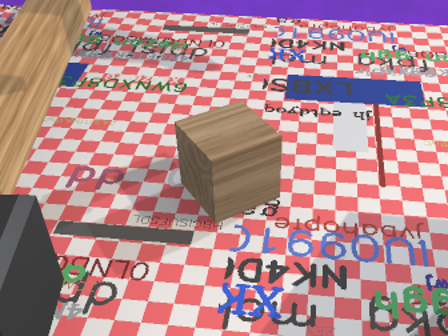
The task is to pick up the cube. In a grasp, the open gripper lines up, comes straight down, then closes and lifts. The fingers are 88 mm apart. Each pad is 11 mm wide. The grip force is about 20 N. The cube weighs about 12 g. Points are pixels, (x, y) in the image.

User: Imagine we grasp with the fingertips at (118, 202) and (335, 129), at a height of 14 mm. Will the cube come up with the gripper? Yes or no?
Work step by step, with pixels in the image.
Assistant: Way in: clear.
The fingers overlap it by 13 mm from their tips.
Width at the pads: 27 mm
Once gripped, the pads press on it head-on.
Weight: about 12 g
Center of mass: (228, 160), 3 mm horizontally from the middle of where it's gripped
The pads can hold that.
Answer: Yes
